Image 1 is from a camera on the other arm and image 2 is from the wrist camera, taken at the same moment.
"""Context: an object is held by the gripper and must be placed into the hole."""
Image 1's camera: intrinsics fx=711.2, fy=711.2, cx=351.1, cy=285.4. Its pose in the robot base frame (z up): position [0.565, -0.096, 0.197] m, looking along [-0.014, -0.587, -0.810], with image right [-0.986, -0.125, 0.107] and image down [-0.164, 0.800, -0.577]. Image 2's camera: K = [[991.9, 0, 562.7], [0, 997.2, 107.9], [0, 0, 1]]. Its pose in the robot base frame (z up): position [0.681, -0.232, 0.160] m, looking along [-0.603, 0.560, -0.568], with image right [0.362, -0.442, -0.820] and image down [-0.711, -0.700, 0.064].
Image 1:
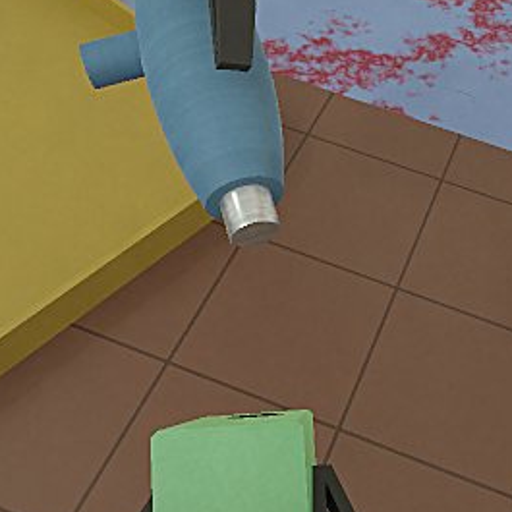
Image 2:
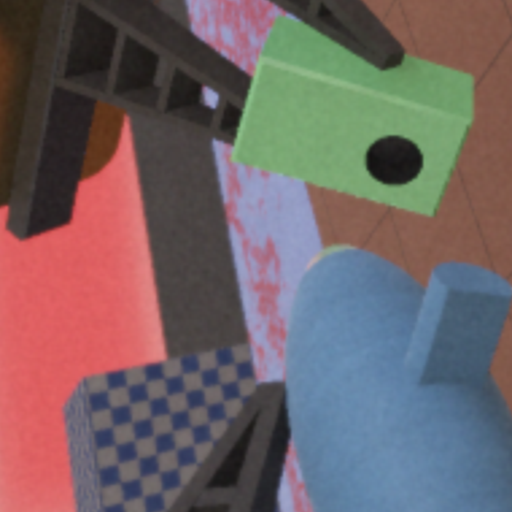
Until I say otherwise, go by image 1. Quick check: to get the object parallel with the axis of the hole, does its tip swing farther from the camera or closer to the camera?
farther

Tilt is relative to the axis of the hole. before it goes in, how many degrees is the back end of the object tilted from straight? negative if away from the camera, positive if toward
-15.8°

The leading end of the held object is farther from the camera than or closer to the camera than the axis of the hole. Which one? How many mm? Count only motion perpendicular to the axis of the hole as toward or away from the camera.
closer, 5.3 mm

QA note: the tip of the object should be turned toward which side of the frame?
Left

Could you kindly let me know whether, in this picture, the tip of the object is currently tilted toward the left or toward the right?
The tip is tilted toward the right.

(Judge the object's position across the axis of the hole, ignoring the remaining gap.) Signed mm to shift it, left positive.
1.3 mm

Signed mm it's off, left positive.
-1.3 mm
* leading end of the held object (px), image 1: [255, 234]
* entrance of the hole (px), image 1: [256, 415]
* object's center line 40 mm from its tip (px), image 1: [196, 33]
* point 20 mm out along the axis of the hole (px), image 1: [249, 286]
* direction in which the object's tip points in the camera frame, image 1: [0.30, 0.89, -0.35]
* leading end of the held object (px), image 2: [336, 271]
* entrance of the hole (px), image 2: [394, 160]
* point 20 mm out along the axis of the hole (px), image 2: [384, 237]
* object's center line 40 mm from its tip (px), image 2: [419, 470]
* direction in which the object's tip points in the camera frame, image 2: [-0.39, -0.32, 0.87]
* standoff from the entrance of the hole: 27.3 mm
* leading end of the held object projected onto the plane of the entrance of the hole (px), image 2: [357, 161]
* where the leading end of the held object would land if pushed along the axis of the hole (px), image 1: [265, 416]
